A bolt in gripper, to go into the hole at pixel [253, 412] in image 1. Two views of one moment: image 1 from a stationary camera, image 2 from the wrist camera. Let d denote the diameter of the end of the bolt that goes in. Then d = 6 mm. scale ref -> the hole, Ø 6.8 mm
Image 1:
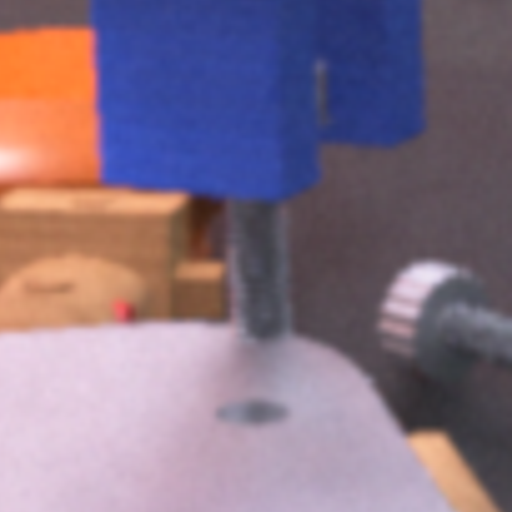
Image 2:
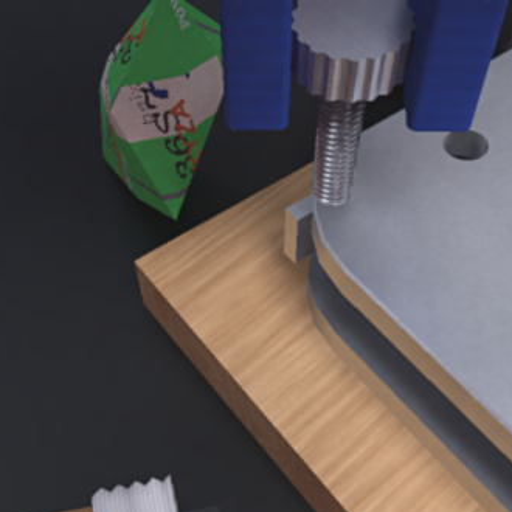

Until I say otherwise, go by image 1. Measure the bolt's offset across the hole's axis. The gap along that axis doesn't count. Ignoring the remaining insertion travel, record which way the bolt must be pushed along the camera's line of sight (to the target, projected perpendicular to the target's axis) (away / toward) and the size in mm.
Toward, 22.5 mm
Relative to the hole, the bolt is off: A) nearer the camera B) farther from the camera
B
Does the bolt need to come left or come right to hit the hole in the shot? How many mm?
Left, 1.0 mm
